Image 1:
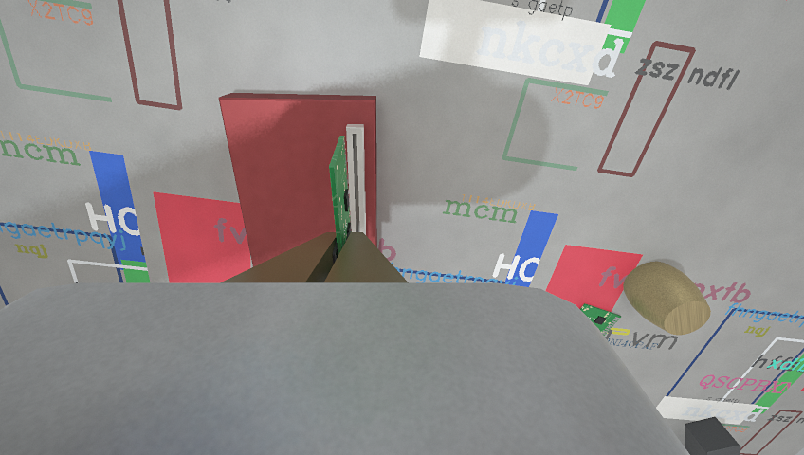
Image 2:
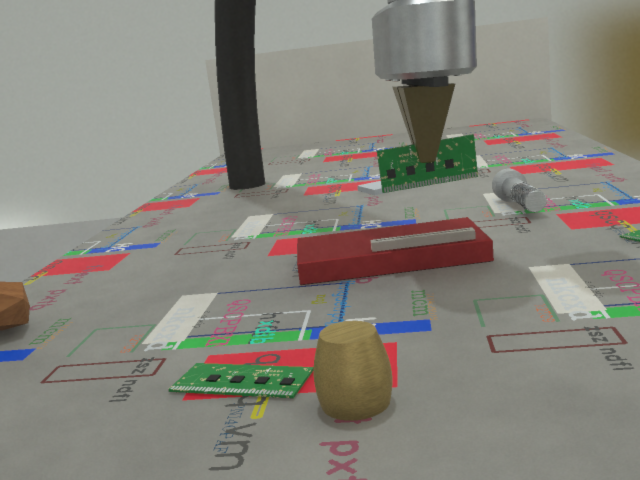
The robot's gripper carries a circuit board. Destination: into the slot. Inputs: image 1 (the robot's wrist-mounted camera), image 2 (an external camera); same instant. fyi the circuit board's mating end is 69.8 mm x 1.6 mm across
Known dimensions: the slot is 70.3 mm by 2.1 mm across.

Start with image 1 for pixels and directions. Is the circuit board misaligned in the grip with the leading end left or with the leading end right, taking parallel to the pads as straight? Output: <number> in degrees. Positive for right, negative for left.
-2
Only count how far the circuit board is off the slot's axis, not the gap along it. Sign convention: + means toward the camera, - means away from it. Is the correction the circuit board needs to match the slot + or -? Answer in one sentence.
The correction is -.
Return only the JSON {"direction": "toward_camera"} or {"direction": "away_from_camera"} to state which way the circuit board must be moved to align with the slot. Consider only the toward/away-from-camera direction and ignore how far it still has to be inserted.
{"direction": "away_from_camera"}
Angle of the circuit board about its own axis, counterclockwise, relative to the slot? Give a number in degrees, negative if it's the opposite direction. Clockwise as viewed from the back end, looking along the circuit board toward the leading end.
+1
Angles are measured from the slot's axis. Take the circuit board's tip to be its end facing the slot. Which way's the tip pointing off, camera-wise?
Toward the camera.
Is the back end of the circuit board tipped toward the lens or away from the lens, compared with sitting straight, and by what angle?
Away from the lens, 2°
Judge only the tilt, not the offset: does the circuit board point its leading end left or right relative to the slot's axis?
left
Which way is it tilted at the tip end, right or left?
left
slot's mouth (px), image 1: [356, 201]
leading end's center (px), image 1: [348, 218]
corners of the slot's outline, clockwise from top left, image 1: [352, 135], [356, 135], [360, 257], [357, 257]
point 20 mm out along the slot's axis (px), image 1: [353, 219]
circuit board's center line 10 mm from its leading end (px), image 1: [346, 231]
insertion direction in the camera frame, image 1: [-0.02, -0.46, 0.89]
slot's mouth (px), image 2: [422, 234]
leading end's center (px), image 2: [430, 184]
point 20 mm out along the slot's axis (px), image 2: [420, 208]
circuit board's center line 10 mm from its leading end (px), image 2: [428, 171]
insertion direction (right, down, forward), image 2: [0.12, 0.96, 0.26]
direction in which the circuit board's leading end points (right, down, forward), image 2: [0.16, 0.95, 0.28]
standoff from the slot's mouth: 3.62 cm
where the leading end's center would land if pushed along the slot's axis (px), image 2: [434, 233]
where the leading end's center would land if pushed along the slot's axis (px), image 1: [356, 185]
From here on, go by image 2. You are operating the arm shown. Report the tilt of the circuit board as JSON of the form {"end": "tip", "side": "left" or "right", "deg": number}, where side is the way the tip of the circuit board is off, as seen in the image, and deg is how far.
{"end": "tip", "side": "right", "deg": 2}
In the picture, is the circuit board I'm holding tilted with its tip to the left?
No
